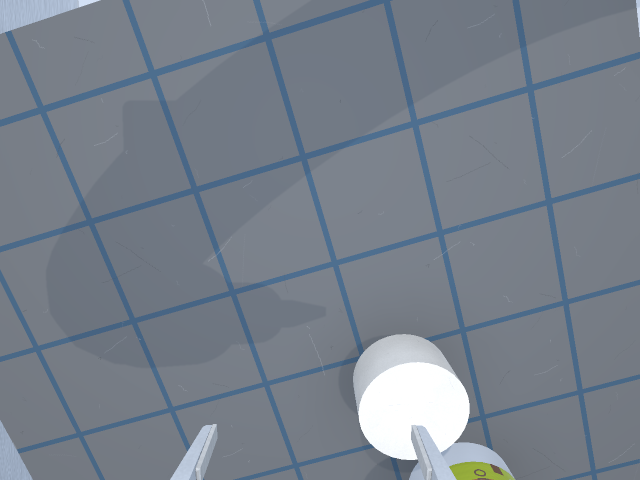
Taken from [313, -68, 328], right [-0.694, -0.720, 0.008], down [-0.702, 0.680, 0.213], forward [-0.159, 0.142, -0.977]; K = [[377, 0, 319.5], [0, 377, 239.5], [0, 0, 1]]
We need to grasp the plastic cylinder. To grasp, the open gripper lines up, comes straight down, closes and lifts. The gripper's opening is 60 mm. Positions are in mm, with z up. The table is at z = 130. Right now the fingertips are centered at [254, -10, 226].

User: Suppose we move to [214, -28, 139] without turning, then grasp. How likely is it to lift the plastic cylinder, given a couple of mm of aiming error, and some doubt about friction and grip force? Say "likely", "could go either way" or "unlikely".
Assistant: unlikely
